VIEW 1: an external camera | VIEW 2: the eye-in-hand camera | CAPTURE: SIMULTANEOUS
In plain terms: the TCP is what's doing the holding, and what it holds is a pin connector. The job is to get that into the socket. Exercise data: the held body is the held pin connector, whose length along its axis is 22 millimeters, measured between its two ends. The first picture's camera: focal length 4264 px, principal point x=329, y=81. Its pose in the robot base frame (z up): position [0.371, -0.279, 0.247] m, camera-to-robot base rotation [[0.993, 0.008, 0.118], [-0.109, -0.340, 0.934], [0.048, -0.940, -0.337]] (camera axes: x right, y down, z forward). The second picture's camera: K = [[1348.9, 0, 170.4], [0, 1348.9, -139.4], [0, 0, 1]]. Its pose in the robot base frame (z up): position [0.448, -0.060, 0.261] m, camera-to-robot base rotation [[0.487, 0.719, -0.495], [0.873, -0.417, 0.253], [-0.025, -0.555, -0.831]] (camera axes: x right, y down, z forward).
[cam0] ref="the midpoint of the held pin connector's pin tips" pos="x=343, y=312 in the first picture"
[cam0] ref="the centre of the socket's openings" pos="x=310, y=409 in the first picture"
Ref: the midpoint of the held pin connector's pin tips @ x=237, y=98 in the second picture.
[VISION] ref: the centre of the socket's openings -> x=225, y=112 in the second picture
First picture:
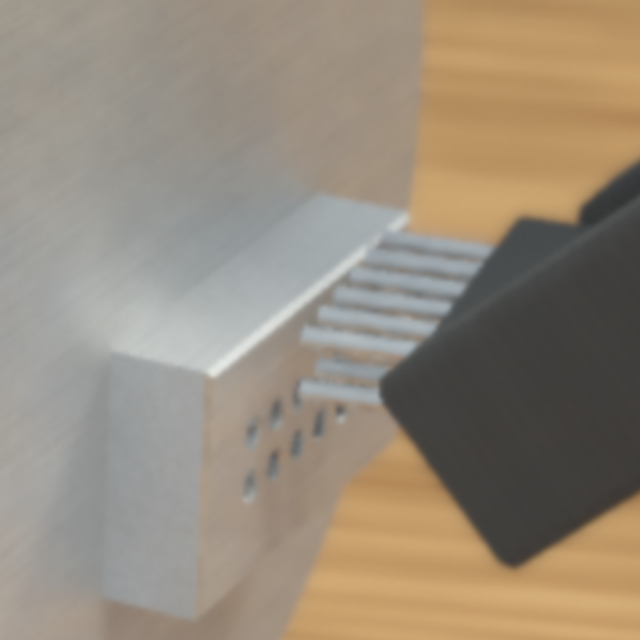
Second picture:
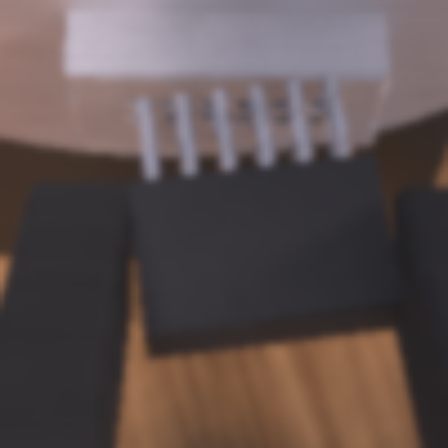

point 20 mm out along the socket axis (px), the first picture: x=604, y=476
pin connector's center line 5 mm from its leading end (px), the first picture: x=419, y=323
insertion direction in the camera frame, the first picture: [-0.91, -0.18, 0.37]
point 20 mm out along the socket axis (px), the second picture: x=225, y=318
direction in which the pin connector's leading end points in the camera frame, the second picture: [-0.11, -0.82, 0.56]
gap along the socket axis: 1.4 mm
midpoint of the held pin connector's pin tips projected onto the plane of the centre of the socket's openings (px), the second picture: x=237, y=84
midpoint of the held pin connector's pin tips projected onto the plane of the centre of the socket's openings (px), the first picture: x=322, y=307
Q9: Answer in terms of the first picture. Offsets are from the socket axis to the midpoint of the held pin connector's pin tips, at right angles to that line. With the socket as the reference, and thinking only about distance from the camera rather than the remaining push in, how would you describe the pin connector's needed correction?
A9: Further from the camera
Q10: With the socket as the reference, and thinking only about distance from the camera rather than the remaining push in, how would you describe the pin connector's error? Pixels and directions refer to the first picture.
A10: Closer to the camera than the target
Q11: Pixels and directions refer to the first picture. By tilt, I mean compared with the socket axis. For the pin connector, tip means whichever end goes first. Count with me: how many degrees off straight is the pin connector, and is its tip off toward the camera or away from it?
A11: 6.8 degrees, toward the camera.
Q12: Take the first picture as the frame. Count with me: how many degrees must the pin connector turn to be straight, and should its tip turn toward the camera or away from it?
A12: 6.8 degrees, away from the camera.
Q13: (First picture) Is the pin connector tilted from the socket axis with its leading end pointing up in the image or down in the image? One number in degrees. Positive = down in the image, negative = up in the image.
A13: 3.7
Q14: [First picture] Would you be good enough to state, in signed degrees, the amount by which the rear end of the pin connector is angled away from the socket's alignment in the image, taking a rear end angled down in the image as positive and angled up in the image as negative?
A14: -3.7°
